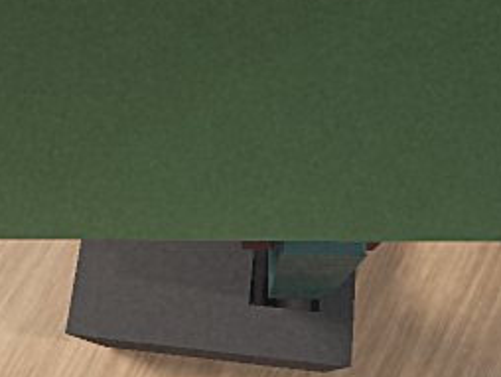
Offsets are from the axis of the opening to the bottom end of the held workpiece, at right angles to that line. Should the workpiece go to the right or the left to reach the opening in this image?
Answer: The left
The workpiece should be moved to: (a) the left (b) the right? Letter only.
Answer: a
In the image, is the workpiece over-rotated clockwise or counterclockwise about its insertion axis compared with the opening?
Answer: counterclockwise
